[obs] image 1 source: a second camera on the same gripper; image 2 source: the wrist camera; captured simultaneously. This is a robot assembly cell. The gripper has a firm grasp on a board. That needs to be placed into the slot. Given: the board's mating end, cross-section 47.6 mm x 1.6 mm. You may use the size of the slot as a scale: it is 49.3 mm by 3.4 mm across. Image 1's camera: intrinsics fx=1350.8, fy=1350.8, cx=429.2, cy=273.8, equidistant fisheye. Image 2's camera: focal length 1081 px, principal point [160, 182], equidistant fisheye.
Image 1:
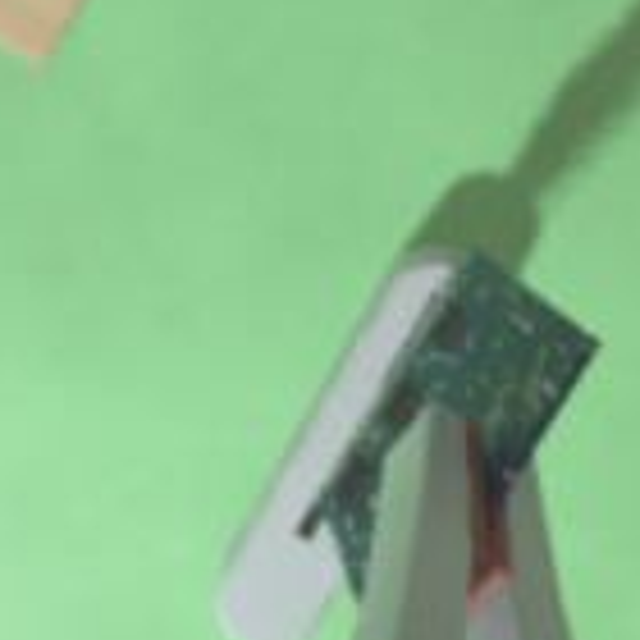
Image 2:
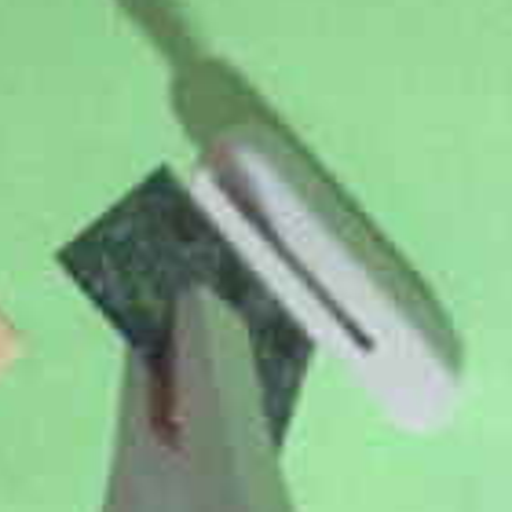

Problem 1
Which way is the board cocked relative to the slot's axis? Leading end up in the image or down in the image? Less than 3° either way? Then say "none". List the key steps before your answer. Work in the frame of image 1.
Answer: Leading end at [396, 373]
50 mm back along its center line: [466, 477]
If it were straight, that would be at [421, 451]
The difference has a component of 27.2 px down in the image
At about 7.7 px/mm, that's 27.2 / 7.7 = 3.5 mm
Its tail end leans asin(3.5 / 50) = 4° that way, so its leading end points up in the image
Final answer: Up
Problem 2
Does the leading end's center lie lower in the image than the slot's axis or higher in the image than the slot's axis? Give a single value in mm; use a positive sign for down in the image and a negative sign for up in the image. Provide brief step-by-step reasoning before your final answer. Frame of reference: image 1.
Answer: Leading end at [396, 373], slot at [370, 418]
Gap along the axis ≈ 12.4 mm
Pushed straight in, it lands at [391, 359]
Its miss has a component of 59.1 px up in the image
Scale that way ≈ 5.74 px/mm
Offset = 59.1 / 5.74 = 10.3 mm
Final answer: -10.3
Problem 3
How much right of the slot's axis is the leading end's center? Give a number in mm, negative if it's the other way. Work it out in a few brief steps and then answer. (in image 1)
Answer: Leading end at [396, 373], slot at [370, 418]
Gap along the axis ≈ 12.4 mm
Pushed straight in, it lands at [391, 359]
Its miss has a component of 21.5 px right
Scale that way ≈ 5.87 px/mm
Offset = 21.5 / 5.87 = 3.7 mm
Final answer: 3.7
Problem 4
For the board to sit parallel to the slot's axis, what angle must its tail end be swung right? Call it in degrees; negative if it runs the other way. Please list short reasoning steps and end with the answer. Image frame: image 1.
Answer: Leading end at [396, 373]
50 mm back along its center line: [466, 477]
If it were straight, that would be at [421, 451]
The difference has a component of 45.4 px right
At about 7.96 px/mm, that's 45.4 / 7.96 = 5.7 mm
Its tail end leans asin(5.7 / 50) = 7° that way, so its leading end points left
Final answer: -7
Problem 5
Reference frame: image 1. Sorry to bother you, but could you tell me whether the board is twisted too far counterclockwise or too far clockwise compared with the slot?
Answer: Clockwise
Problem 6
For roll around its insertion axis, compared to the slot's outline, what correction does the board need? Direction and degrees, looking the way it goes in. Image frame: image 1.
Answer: Counterclockwise 2°
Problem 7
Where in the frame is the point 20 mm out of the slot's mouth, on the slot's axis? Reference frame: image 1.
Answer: [376, 447]
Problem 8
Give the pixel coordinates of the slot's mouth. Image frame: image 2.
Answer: [295, 265]
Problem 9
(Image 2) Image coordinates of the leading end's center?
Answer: [238, 254]
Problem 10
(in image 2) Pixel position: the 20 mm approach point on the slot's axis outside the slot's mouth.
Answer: [271, 303]
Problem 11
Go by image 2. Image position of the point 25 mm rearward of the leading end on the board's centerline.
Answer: [213, 294]
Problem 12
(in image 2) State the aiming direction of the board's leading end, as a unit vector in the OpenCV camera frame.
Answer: [0.25, -0.23, 0.94]
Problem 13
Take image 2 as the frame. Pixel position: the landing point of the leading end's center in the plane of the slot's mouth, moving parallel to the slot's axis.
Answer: [255, 232]
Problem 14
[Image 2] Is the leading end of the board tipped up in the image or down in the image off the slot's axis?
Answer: Down
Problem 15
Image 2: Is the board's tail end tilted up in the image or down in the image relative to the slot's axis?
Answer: Up
